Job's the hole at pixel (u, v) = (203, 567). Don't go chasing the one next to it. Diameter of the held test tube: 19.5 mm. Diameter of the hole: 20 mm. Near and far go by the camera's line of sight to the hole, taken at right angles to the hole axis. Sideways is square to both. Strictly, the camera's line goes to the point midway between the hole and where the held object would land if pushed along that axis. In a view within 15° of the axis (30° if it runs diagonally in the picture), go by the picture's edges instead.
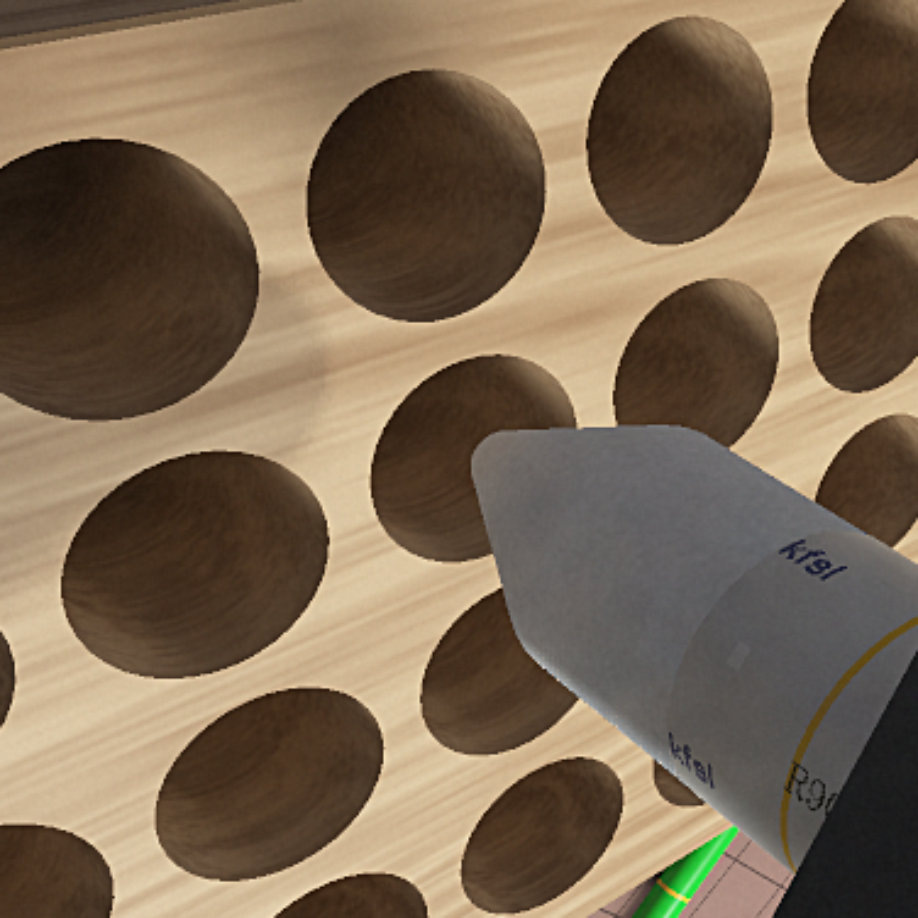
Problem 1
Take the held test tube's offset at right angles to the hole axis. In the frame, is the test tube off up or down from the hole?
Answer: up
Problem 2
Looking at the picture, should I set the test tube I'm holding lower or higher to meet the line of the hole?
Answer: lower
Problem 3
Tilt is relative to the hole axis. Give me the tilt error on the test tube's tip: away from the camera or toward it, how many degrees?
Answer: Away from the camera, 4°
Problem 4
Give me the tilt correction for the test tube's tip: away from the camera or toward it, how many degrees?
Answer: Toward the camera, 4°
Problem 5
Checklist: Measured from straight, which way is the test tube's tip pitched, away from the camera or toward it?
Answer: The tip is pitched 4° away from the camera.
